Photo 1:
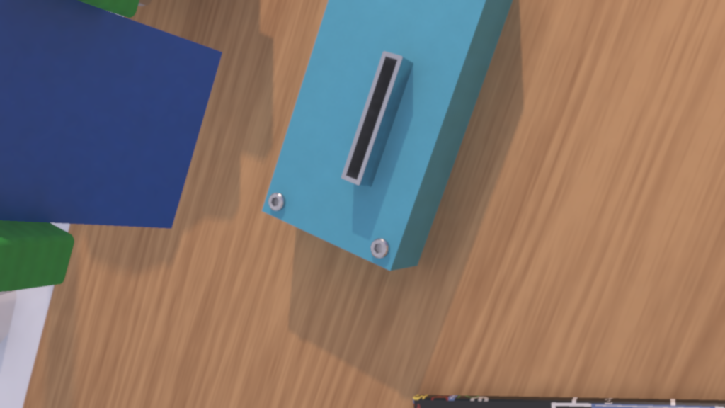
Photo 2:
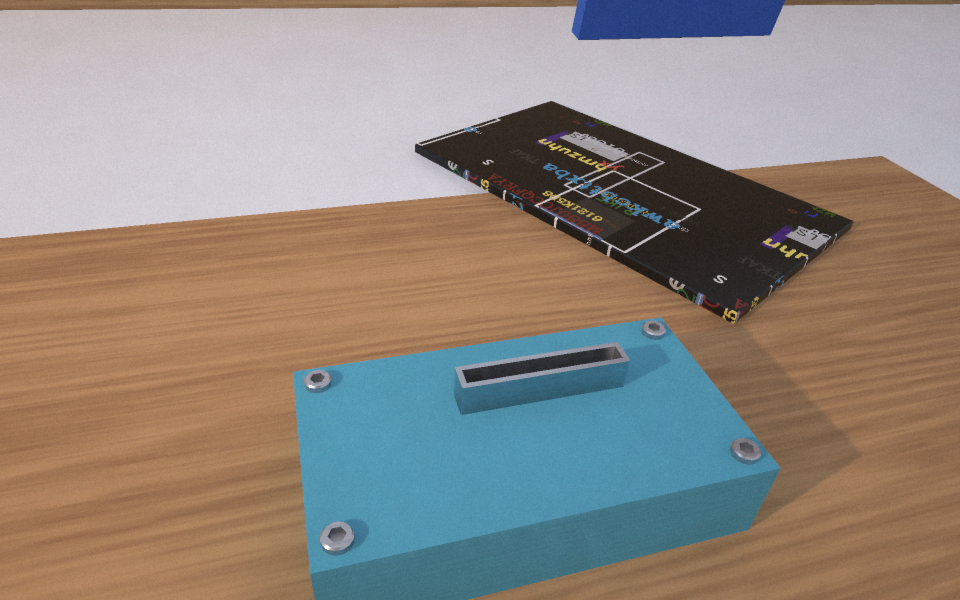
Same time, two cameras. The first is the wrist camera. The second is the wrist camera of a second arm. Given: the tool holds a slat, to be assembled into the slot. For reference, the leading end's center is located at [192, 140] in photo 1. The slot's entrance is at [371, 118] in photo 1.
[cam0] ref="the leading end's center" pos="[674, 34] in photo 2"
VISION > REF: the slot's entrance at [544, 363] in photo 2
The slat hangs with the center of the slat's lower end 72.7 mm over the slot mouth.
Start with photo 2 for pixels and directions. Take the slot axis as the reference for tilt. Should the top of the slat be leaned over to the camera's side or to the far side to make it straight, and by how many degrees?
To the far side, 8 degrees.

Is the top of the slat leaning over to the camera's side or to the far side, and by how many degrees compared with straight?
To the camera's side, 8 degrees.

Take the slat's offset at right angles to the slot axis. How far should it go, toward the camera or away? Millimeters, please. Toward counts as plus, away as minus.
+8.5 mm

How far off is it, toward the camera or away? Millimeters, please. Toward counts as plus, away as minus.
-8.5 mm

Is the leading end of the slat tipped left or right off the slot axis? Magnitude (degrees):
5° left

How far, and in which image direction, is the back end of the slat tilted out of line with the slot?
5° to the right
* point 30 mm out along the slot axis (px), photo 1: [320, 102]
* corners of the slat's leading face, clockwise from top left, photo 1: [213, 49], [223, 52], [172, 228], [164, 223]
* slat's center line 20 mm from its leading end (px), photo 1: [100, 122]
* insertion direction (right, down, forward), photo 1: [0.45, 0.02, 0.89]
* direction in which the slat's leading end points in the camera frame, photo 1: [0.58, 0.07, 0.81]
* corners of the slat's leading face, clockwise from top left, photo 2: [571, 32], [760, 28], [770, 36], [577, 40]
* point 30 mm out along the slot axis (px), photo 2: [561, 255]
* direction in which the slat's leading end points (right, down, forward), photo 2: [-0.10, 0.69, 0.72]
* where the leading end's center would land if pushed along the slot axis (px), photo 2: [602, 351]
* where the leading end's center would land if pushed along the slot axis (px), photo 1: [358, 167]
